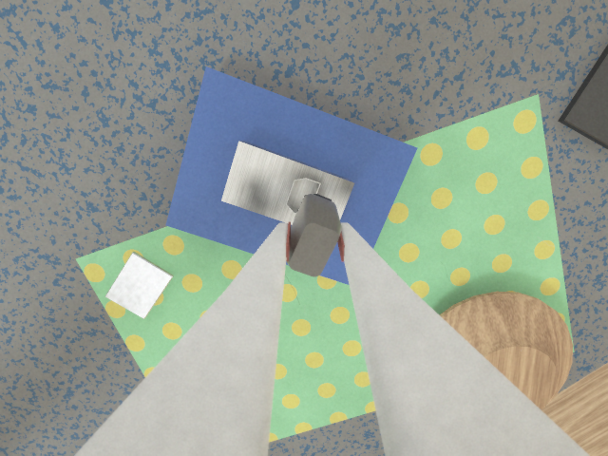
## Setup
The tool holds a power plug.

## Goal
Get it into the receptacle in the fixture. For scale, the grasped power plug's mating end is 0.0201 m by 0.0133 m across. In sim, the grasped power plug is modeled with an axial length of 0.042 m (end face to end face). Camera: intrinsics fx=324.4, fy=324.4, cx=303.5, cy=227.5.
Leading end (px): [311, 211]
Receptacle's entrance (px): [302, 196]
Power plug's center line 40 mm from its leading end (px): [313, 248]
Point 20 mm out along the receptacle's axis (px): [302, 203]
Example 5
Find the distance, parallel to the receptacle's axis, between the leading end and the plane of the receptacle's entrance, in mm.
Can't tell exactly when looking along the axis: about 17 to 37 mm. A side view would help.
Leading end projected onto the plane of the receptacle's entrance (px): [309, 201]
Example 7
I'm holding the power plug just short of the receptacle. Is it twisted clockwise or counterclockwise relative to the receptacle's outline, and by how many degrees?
Clockwise, 3 degrees.
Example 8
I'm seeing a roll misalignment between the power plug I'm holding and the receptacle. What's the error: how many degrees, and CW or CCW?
3° CW
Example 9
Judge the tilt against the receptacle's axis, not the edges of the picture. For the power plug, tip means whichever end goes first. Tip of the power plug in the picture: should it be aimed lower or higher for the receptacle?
lower
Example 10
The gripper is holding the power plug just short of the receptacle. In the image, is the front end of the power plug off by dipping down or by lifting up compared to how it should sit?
up
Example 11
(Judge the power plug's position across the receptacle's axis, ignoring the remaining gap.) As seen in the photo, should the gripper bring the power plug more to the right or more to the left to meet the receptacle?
It should bring it more to the left.
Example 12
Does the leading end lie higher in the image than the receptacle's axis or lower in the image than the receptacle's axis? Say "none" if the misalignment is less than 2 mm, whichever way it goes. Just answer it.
Lower
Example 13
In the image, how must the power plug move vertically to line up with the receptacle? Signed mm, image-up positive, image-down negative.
+3 mm
